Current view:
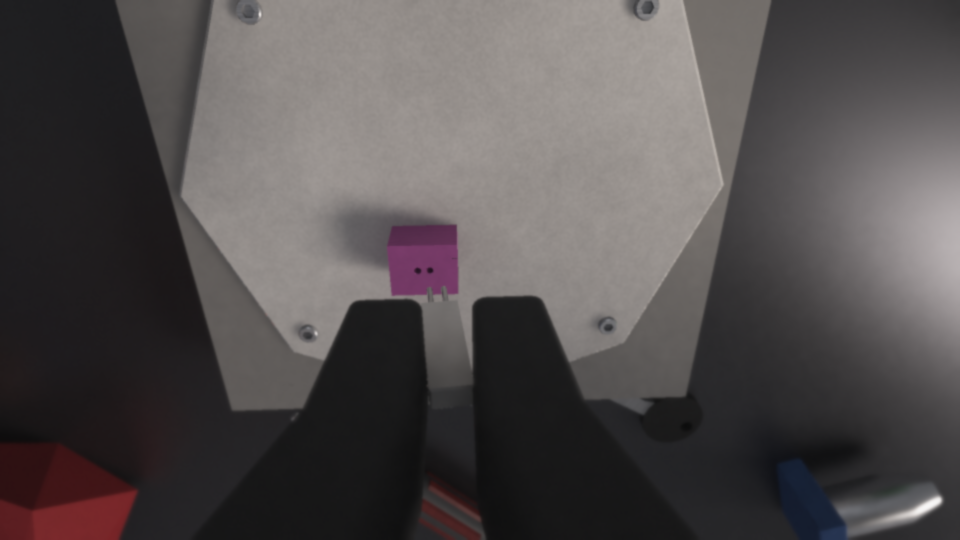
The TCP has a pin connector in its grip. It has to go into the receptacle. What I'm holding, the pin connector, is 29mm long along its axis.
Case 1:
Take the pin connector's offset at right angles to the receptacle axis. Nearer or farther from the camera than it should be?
nearer

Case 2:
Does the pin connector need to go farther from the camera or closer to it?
Farther from the camera, by 4.6 mm.

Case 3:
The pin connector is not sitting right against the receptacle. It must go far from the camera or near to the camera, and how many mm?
Far from the camera, by 4.6 mm.

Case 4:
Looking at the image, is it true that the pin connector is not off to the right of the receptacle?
No

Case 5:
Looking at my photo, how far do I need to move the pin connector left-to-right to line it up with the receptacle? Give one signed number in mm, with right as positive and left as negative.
-2.8 mm

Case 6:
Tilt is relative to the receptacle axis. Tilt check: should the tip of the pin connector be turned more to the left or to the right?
right

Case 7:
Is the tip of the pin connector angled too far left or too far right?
Too far left
